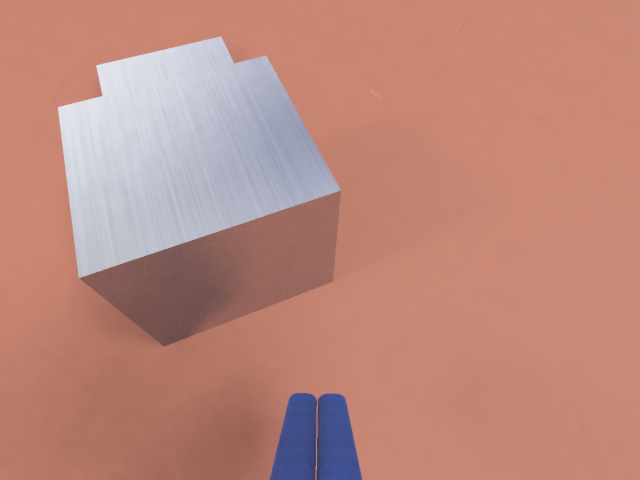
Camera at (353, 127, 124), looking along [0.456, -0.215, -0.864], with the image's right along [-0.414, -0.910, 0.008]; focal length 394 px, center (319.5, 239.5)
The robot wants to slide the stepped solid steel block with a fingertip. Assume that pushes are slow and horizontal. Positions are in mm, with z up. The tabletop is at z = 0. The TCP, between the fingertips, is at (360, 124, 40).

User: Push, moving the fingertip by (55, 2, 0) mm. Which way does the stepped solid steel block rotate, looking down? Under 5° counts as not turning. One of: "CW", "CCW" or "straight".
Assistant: straight

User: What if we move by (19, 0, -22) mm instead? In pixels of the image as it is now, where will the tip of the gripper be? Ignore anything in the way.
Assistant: (288, 361)

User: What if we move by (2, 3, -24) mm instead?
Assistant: (302, 427)

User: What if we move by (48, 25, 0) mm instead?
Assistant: (138, 267)

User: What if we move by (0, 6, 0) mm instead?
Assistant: (286, 437)
